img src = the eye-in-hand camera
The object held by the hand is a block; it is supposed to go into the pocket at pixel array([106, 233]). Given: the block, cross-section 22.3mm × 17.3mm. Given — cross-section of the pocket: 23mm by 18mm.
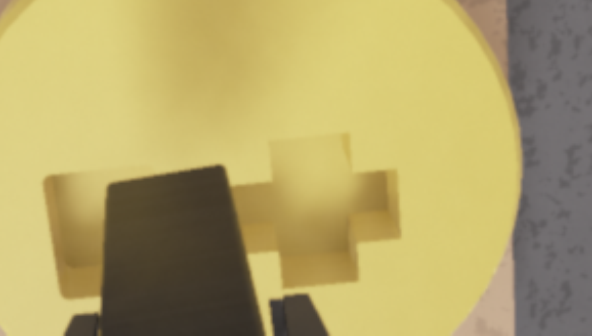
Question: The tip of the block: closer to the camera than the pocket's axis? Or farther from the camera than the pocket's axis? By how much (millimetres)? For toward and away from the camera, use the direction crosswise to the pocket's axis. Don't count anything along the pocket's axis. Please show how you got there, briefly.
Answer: Tip at [176, 242], pocket at [106, 233]
Gap along the axis ≈ 12.1 mm
Pushed straight in, it lands at [174, 187]
Its miss has a component of 48.0 px closer to the camera
Scale that way ≈ 5.57 px/mm
Offset = 48.0 / 5.57 = 8.6 mm
Final answer: 8.6 mm closer

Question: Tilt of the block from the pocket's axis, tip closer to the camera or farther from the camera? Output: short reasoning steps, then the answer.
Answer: Tip at [176, 242]
10 mm back along its center line: [181, 292]
If it were straight, that would be at [178, 297]
The difference has a component of 4.8 px closer to the camera
At about 6.7 px/mm, that's 4.8 / 6.7 = 0.7 mm
Its tail end leans asin(0.7 / 10) = 4° that way, so its tip points farther from the camera
Final answer: Farther

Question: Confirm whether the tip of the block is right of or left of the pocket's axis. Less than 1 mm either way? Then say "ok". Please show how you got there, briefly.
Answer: Tip at [176, 242], pocket at [106, 233]
Gap along the axis ≈ 12.1 mm
Pushed straight in, it lands at [174, 187]
Its miss has a component of 66.4 px right
Scale that way ≈ 6.27 px/mm
Offset = 66.4 / 6.27 = 10.6 mm
Final answer: Right
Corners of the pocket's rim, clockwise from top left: [40, 175], [154, 163], [170, 290], [60, 301]
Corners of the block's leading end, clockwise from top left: [109, 184], [221, 165], [241, 298], [132, 317]
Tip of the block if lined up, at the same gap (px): [100, 292]
